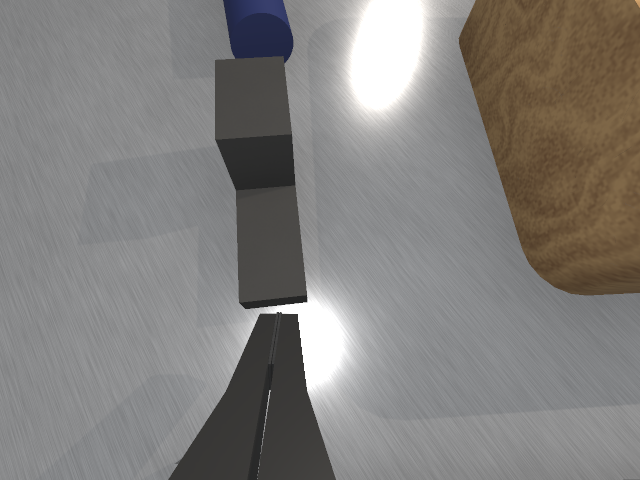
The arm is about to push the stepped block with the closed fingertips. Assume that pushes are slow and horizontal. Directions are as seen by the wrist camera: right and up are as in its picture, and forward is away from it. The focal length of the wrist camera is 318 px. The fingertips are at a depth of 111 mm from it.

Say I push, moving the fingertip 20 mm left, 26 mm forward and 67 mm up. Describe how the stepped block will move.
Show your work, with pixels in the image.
The push goes from [279, 323] to [240, 153].
In the image, it goes mostly up.
The center of mass is at [263, 169]. Projected to the push's height, it's at [260, 154].
The push's line passes left of the center of mass.
Pushing up, left of the center of mass, turns it clockwise.
Answer: It slides, and turns clockwise by about 10° (seen from above).
